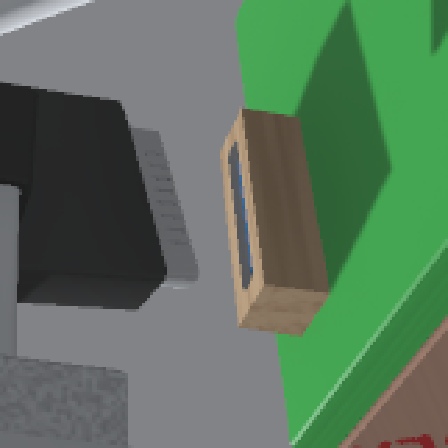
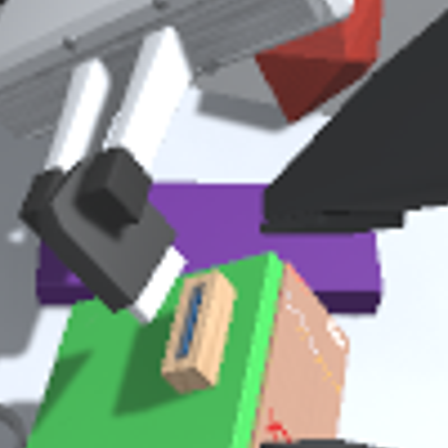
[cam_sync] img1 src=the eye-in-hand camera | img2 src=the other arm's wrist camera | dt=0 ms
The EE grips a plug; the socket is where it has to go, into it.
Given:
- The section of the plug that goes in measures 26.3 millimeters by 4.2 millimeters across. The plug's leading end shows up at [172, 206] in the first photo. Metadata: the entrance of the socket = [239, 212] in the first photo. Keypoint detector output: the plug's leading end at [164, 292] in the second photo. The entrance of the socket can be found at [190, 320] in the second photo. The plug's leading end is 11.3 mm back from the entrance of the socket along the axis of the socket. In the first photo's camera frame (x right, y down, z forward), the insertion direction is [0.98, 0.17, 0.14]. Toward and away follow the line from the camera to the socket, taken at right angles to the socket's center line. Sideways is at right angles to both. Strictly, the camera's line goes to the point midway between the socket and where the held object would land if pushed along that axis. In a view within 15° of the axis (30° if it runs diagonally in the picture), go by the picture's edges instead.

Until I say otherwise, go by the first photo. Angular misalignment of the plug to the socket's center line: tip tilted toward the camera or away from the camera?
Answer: Away
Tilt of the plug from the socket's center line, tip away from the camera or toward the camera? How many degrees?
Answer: Away, 18°
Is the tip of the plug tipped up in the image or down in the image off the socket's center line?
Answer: Up
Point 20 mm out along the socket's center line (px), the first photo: [114, 193]
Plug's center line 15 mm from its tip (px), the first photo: [85, 196]
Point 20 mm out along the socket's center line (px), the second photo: [149, 277]
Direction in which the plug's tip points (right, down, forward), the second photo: [0.69, 0.69, 0.24]
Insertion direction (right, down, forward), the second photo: [0.61, 0.59, 0.53]
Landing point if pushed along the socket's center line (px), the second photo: [187, 316]
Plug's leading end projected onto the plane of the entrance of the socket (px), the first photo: [243, 216]
